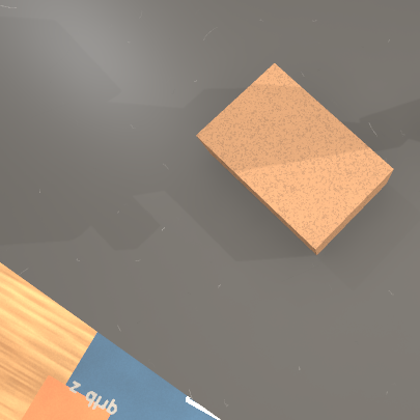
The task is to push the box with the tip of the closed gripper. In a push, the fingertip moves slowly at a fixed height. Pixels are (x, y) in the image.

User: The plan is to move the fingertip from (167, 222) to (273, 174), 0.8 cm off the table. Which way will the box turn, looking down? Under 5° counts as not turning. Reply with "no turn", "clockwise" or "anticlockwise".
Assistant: no turn
